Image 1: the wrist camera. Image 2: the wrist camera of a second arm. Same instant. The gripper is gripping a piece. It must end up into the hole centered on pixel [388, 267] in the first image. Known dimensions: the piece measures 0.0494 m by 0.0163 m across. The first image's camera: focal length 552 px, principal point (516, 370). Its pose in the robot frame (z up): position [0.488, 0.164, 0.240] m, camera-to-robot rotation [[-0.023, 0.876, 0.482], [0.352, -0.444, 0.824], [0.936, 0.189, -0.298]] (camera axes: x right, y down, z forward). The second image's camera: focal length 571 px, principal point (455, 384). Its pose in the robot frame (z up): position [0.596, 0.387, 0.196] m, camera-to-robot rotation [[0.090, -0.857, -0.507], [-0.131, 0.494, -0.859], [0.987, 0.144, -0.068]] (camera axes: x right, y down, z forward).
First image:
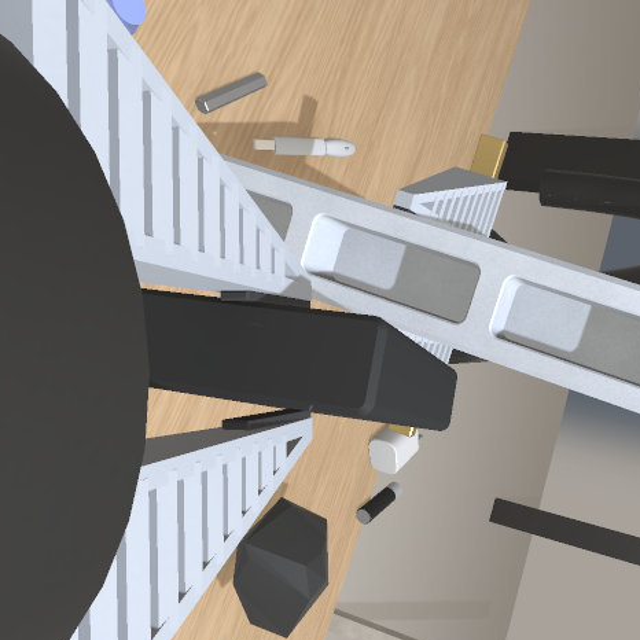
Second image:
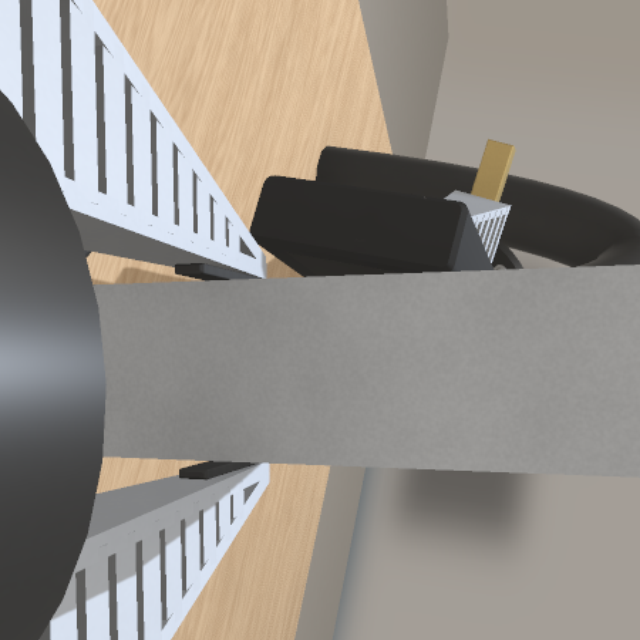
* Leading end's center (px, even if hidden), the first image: (362, 388)
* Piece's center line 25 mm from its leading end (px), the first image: (318, 374)
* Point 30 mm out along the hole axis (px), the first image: (333, 247)
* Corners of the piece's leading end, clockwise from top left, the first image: (283, 351), (454, 373), (446, 427), (272, 402)
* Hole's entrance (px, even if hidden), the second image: (296, 367)
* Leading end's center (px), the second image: (351, 220)
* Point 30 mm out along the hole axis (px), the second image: (353, 366)
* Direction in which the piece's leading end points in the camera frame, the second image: [-0.21, -0.16, -0.96]
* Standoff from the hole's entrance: 10.8 mm
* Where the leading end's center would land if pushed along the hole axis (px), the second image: (330, 206)
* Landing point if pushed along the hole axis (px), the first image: (379, 385)
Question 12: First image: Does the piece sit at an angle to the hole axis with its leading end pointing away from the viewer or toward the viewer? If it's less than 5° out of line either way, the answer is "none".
none
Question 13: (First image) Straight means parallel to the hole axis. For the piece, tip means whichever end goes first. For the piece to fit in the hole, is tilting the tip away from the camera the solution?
No
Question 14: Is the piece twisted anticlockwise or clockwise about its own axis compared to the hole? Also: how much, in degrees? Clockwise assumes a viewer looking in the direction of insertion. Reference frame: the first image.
Anticlockwise, 12°
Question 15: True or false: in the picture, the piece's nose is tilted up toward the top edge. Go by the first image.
False
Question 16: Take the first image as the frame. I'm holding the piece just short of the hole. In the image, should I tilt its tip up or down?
Up
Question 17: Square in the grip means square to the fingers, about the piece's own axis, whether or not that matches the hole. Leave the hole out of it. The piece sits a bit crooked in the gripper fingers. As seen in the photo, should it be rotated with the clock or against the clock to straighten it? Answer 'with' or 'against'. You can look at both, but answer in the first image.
against
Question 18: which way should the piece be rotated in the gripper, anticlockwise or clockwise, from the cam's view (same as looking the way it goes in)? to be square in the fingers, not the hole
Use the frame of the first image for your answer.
anticlockwise
